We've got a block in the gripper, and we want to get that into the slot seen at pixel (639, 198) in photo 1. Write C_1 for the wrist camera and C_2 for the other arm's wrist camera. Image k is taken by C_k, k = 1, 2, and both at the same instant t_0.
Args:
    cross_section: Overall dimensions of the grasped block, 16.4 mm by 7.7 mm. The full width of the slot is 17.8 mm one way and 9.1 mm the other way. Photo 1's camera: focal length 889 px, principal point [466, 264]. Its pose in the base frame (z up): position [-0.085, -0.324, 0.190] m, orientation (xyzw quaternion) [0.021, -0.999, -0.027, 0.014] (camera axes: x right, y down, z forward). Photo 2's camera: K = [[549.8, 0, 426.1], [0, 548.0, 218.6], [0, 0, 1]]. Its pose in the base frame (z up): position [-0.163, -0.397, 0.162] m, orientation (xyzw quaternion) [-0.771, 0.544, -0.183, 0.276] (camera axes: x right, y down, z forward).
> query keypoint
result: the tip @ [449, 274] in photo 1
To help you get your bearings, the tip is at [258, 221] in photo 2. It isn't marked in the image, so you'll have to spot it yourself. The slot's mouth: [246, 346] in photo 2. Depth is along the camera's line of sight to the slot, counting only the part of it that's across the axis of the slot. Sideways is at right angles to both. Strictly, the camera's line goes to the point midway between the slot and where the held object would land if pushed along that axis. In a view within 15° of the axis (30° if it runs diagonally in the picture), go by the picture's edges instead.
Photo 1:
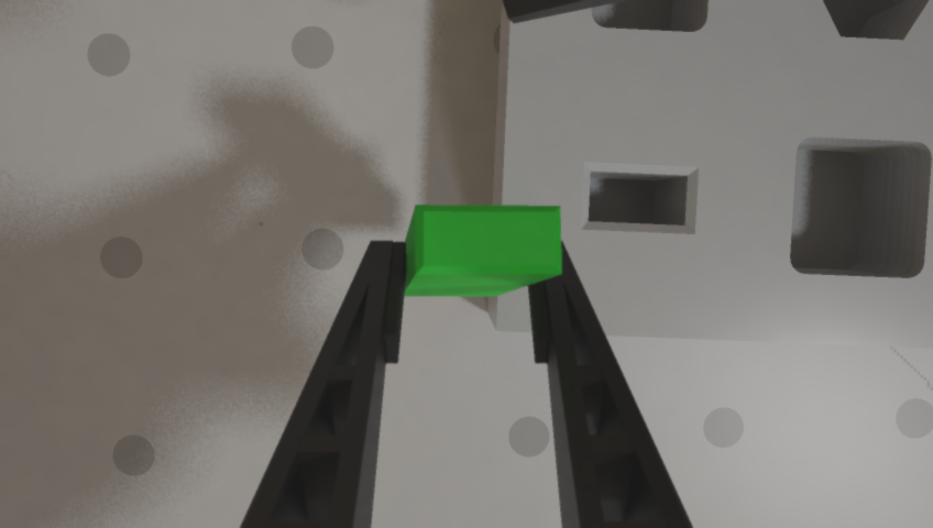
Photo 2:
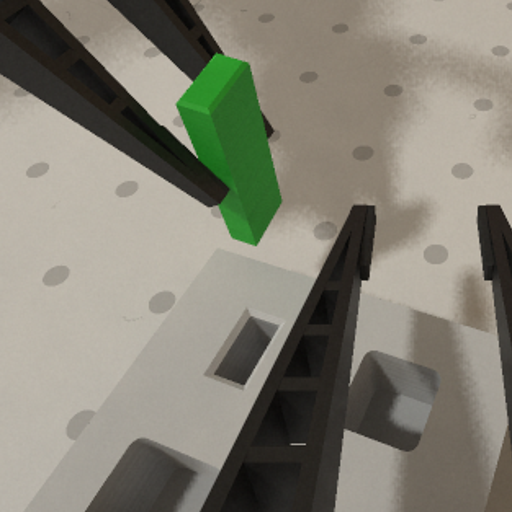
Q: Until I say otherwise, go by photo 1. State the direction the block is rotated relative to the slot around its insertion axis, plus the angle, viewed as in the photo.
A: counterclockwise, 3°
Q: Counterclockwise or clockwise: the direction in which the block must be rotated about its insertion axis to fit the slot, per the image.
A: clockwise
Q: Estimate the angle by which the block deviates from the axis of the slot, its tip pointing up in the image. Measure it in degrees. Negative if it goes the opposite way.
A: -8
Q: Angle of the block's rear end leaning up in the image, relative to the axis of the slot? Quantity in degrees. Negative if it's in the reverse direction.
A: 8
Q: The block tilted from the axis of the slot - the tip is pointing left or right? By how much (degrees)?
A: 4° left
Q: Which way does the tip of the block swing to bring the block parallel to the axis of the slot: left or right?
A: Right
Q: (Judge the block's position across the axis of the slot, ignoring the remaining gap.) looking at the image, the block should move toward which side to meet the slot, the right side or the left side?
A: the right side
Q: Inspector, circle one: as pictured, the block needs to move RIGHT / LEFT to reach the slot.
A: Right
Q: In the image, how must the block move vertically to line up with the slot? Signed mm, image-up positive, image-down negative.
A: +13 mm
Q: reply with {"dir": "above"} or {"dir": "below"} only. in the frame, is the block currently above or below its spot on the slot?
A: {"dir": "below"}
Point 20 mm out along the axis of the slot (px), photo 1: [667, 195]
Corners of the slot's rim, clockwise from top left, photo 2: [248, 313], [278, 323], [242, 383], [211, 371]
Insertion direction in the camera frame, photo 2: [0.02, 0.62, 0.78]
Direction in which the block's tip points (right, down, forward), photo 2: [-0.09, 0.53, 0.84]
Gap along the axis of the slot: 6 mm
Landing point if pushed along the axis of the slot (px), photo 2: [263, 234]
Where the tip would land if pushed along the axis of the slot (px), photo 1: [448, 271]
